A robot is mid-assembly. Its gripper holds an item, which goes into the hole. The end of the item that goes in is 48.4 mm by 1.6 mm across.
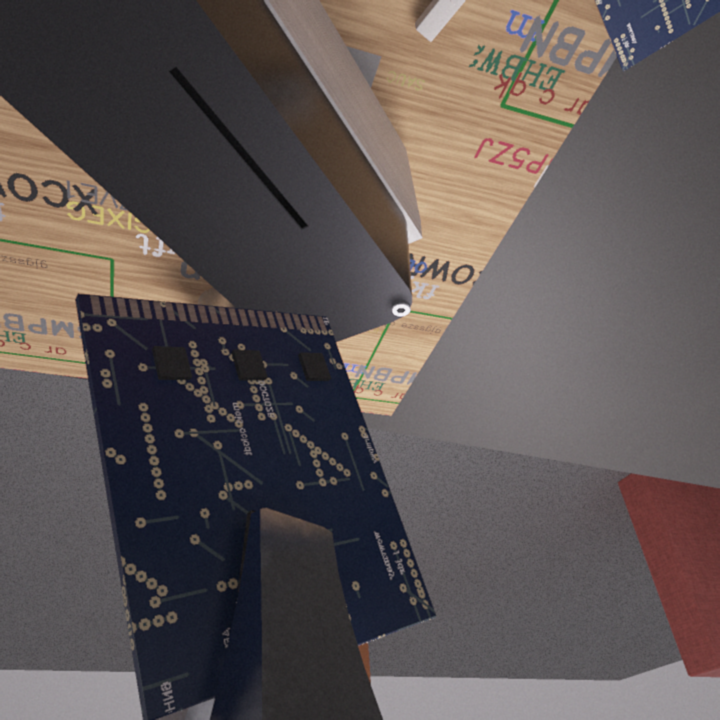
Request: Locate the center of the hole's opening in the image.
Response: [246, 158]

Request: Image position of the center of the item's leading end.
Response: [218, 308]

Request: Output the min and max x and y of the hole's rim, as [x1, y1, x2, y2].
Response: [168, 67, 307, 228]

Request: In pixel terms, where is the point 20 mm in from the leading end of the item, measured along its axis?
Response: [245, 405]

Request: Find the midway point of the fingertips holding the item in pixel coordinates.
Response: [276, 526]

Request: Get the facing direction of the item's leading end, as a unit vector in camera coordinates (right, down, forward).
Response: [-0.32, -0.85, 0.41]

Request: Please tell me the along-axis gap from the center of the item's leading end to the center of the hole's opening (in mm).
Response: 49.5

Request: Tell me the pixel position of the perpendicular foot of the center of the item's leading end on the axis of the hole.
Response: [217, 320]

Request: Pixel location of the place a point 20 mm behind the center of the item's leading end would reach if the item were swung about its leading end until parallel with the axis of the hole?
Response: [201, 401]

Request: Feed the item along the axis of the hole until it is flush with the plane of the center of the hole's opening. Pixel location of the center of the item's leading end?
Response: [247, 145]

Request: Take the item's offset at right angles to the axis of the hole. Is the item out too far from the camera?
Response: No

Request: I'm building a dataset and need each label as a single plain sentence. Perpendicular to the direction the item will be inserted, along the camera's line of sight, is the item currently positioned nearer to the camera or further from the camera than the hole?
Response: It is positioned nearer to the camera.

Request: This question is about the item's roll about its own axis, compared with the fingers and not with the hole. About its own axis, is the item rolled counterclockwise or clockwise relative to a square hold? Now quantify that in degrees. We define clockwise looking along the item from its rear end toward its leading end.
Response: 7° counterclockwise

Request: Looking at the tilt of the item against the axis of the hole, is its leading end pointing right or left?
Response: left

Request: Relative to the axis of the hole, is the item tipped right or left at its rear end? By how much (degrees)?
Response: 21° right

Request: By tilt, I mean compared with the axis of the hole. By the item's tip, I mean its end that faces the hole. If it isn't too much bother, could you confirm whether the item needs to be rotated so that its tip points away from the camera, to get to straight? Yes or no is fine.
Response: Yes

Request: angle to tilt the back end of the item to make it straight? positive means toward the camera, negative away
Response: +4°

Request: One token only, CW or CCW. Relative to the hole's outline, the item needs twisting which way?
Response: CW

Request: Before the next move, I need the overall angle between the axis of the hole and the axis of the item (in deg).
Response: 21
